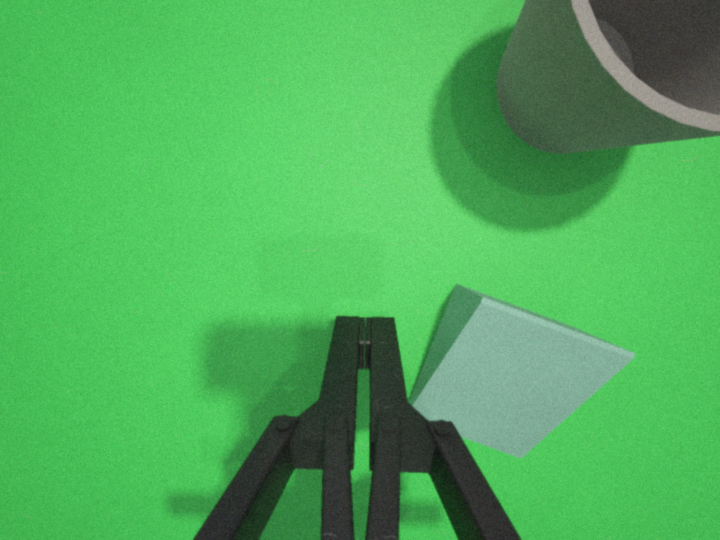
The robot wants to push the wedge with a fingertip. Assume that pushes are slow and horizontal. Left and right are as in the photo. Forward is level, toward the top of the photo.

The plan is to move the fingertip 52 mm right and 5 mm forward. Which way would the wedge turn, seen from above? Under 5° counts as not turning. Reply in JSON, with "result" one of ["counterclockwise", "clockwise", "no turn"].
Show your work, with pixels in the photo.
The push goes from (364, 329) to (490, 319).
In the photo, it goes mostly right.
The center of mass is at (506, 362).
The push's line passes above the center of mass.
Pushing right, above the center of mass, turns it clockwise.
Answer: {"result": "clockwise"}

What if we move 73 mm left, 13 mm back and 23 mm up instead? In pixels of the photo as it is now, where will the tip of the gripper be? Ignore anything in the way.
(162, 380)

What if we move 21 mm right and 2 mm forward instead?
(415, 326)

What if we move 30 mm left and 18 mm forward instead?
(293, 286)
